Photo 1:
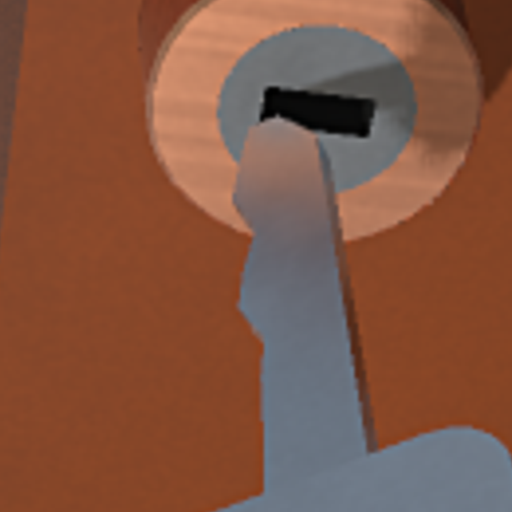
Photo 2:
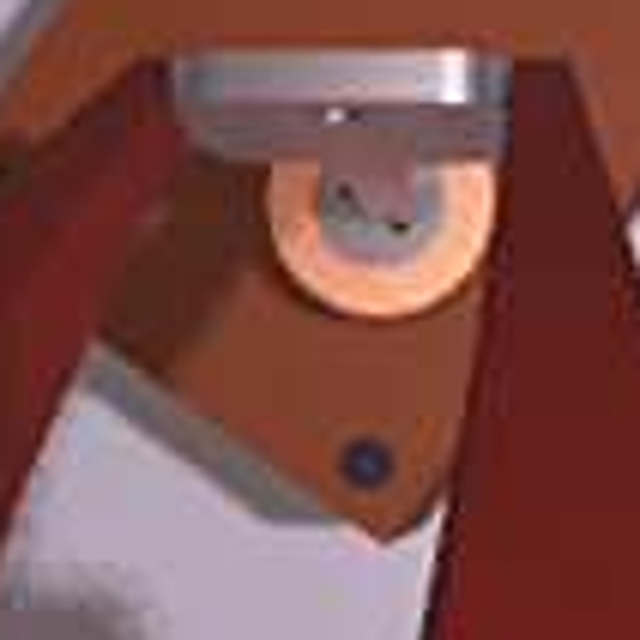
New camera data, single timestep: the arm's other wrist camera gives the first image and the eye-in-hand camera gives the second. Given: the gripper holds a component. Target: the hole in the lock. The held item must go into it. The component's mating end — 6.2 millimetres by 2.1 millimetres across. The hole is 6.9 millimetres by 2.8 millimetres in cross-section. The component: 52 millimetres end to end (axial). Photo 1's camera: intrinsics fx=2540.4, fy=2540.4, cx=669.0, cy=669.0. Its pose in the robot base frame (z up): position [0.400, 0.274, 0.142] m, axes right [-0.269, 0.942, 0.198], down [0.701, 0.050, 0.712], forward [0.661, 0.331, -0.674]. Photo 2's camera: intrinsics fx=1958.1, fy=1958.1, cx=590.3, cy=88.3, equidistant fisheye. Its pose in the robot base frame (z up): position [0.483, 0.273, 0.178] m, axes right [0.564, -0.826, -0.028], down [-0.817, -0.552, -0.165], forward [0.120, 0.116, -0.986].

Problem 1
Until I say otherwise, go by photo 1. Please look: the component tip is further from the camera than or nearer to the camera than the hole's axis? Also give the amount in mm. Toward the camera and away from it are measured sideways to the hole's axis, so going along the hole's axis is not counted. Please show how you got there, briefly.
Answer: Tip at (271, 134), hole at (317, 112)
Gap along the axis ≈ 2.0 mm
Pushed straight in, it lands at (268, 116)
Its miss has a component of 3.3 px nearer to the camera
Scale that way ≈ 13.92 px/mm
Offset = 3.3 / 13.92 = 0.2 mm
Answer: nearer, 0.2 mm
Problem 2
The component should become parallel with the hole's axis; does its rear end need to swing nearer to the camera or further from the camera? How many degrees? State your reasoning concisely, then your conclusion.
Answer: If it were straight, the component would be seen about 34° from end-on
It's seen about 38° from end-on
Its rear end leans 38 - 34 = 4° further from the camera, so its tip points nearer to the camera
Answer: nearer, 4 degrees
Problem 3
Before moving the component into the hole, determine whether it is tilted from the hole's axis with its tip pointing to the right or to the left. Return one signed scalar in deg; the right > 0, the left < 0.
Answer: 1
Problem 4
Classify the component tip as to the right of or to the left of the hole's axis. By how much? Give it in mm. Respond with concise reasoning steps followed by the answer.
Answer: Tip at (271, 134), hole at (317, 112)
Gap along the axis ≈ 2.0 mm
Pushed straight in, it lands at (268, 116)
Its miss has a component of 49.7 px to the left
Scale that way ≈ 16.41 px/mm
Offset = 49.7 / 16.41 = 3.0 mm
Answer: left, 3.0 mm
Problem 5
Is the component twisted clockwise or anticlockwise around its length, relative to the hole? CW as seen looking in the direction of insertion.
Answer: anticlockwise
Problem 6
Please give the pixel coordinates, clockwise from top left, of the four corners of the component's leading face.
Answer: (249, 127), (277, 116), (292, 141), (264, 152)
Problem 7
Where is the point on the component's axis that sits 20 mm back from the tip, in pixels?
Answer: (303, 356)
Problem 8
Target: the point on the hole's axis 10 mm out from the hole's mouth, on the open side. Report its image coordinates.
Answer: (335, 207)
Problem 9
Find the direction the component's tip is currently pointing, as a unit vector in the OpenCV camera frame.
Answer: [-0.19, -0.75, 0.63]
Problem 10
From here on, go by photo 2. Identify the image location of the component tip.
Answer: (408, 210)
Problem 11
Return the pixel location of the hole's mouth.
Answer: (379, 200)
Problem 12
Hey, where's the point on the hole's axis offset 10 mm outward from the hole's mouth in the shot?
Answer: (363, 187)
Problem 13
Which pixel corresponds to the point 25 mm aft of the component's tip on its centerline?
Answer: (378, 157)
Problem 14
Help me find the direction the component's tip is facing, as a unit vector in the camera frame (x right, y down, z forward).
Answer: [0.00, 0.22, 0.98]
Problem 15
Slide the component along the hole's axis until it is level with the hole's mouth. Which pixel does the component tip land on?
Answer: (411, 212)
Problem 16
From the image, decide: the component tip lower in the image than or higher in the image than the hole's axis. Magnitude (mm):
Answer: lower, 1.1 mm
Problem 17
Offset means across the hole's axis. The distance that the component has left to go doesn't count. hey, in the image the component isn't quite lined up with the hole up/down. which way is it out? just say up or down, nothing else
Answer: down
